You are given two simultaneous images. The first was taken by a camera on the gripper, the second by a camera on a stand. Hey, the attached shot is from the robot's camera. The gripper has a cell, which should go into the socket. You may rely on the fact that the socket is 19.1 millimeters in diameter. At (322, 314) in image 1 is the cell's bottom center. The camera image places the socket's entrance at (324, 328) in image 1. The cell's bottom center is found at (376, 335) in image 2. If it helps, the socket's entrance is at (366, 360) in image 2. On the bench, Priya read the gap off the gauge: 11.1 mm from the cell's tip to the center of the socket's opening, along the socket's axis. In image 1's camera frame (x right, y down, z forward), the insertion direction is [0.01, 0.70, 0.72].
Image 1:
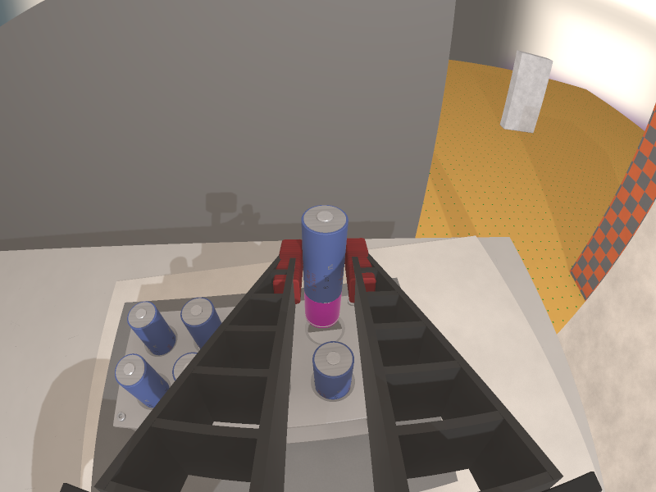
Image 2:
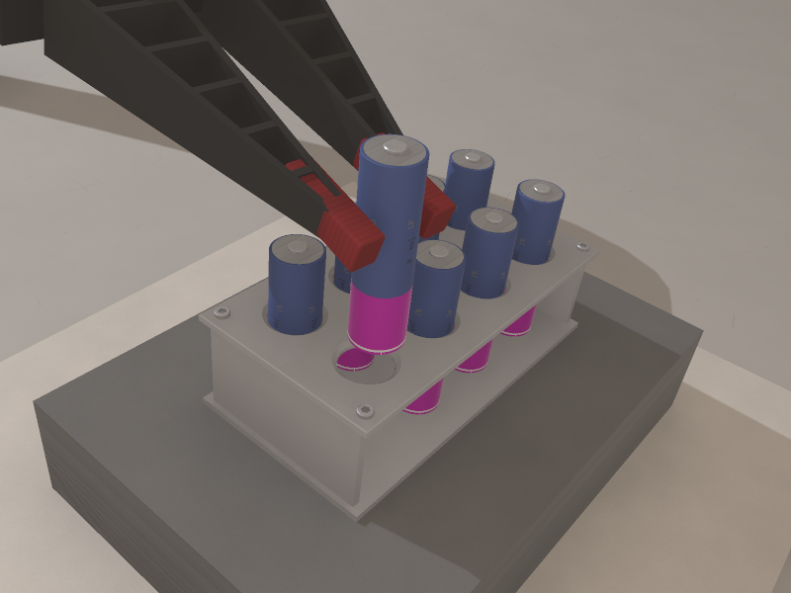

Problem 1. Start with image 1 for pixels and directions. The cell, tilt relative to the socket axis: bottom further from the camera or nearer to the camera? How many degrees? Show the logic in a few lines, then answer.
Bottom at (322, 314)
50 mm back along its center line: (324, 246)
If it were straight, that would be at (320, 247)
The difference has a component of 1.0 px further from the camera
At about 1.69 px/mm, that's 1.0 / 1.69 = 0.6 mm
Its upper end leans asin(0.6 / 50) = 1° that way, so its bottom points nearer to the camera
Final answer: nearer, 1°
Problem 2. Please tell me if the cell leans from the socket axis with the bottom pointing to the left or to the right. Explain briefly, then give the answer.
Bottom at (322, 314)
50 mm back along its center line: (324, 246)
If it were straight, that would be at (320, 247)
The difference has a component of 4.0 px to the right
At about 2.4 px/mm, that's 4.0 / 2.4 = 1.7 mm
Its upper end leans asin(1.7 / 50) = 2° that way, so its bottom points to the left
Final answer: left
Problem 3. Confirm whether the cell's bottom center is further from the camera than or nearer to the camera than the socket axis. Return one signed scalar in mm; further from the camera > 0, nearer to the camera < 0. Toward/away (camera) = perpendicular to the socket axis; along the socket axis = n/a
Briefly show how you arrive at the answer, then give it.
Image 1: bottom at (322, 314), socket at (324, 328)
Image 2: bottom at (376, 335), socket at (366, 360)
Let g be the gap along the axis, d the offset away from image 1's camera, and s the offset to the right in image 1
s ≈ -1.2 mm
In image 1 it looks 7.5 mm out along the axis: 0.52 g + 0.86 d + 0.01 s = 7.5
In image 2 it looks 8.0 mm out along the axis: 0.75 g - 0.45 d - 0.48 s = 8.0
Solving: g = 11.1 mm, d = 2.0 mm
Final answer: 2.0
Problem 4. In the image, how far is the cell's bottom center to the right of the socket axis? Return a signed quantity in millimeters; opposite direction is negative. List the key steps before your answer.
Bottom at (322, 314), socket at (324, 328)
Gap along the axis ≈ 11.1 mm
Pushed straight in, it lands at (322, 324)
Its miss has a component of 2.1 px to the left
Scale that way ≈ 1.8 px/mm
Offset = 2.1 / 1.8 = 1.2 mm
Final answer: -1.2
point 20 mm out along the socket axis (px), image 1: (324, 307)
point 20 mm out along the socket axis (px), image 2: (371, 311)
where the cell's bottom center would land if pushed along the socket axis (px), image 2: (373, 362)
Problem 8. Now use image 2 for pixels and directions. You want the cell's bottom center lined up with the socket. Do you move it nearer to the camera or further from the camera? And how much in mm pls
further, 0.5 mm
